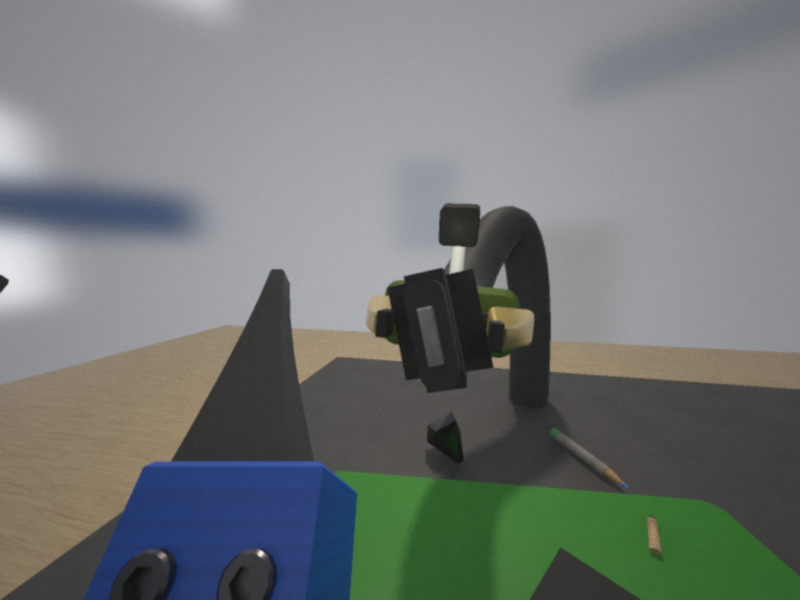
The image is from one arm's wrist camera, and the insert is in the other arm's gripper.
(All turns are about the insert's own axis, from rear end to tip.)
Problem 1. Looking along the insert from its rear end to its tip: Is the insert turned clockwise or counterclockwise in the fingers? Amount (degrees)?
17° clockwise
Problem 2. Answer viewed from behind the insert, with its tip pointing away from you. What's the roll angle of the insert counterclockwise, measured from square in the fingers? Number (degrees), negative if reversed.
-17
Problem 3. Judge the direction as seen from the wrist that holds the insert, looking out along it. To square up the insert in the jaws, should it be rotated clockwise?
No
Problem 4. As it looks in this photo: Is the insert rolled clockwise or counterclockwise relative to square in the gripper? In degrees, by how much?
17° counterclockwise
